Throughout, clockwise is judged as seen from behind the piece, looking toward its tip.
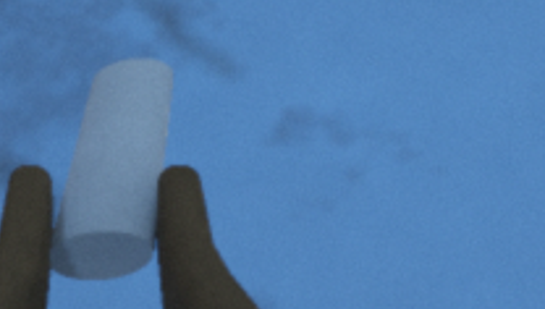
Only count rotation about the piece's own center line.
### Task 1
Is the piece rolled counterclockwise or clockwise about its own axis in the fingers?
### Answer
Counterclockwise
